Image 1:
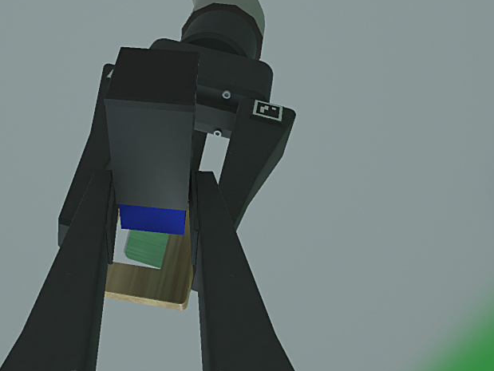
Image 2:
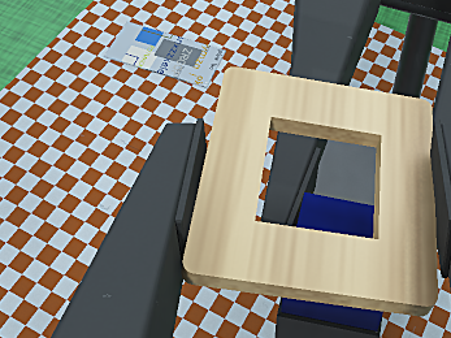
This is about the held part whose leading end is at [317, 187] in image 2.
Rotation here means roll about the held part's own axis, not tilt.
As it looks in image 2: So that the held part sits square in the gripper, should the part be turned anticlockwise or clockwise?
Anticlockwise
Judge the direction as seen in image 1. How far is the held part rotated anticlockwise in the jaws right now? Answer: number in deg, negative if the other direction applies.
3.7
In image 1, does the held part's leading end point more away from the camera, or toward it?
Toward
